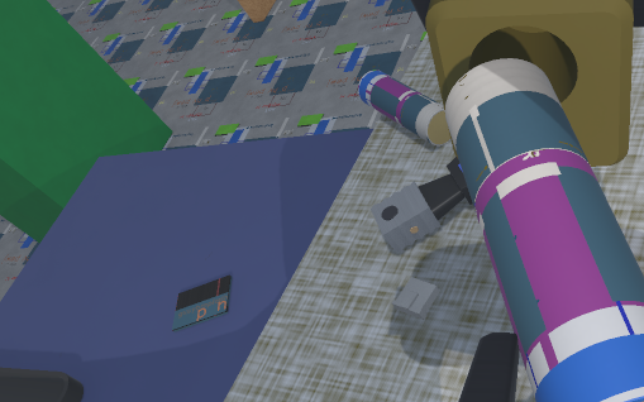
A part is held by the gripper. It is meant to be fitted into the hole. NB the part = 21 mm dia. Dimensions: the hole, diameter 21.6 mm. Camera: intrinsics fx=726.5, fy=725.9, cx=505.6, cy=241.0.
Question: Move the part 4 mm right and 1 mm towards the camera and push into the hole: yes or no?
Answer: No. Tilt the part's tail end 19 deg left and 4 deg away from the camera, pivoting on its tip. Then make that move, and slide it straight in.
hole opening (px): x=523, y=72
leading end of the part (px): x=498, y=103
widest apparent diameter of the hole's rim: 109 px
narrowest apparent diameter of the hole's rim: 87 px
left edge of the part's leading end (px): x=444, y=108
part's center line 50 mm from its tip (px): x=582, y=314
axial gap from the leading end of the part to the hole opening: 9 mm
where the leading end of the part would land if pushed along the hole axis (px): x=503, y=72
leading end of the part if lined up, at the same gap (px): x=519, y=103
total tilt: 20 deg
